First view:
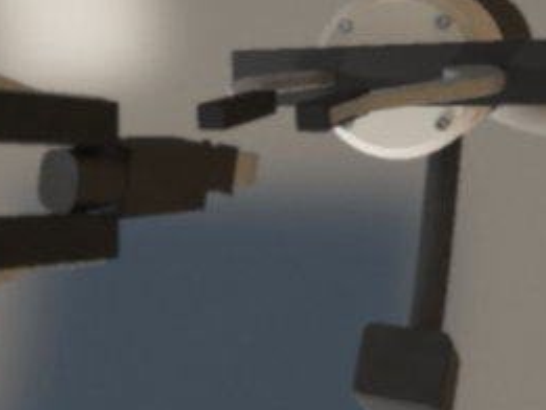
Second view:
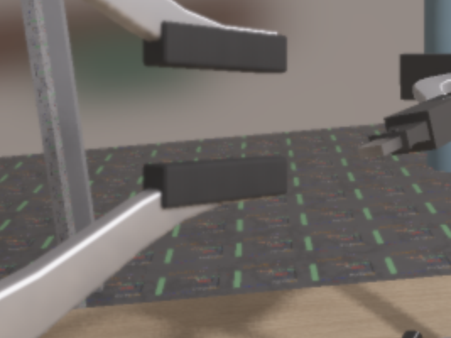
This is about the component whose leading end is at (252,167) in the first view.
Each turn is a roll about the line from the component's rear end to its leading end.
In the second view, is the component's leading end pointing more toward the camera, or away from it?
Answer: Toward
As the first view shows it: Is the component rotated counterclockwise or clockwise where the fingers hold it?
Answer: Clockwise
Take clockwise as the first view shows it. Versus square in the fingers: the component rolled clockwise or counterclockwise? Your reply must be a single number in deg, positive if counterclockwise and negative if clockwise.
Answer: -11.9
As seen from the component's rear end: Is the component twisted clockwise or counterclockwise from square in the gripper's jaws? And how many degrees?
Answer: 11.9 degrees clockwise
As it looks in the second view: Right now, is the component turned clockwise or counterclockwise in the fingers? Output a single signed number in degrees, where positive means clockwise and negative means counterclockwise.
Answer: -11.9
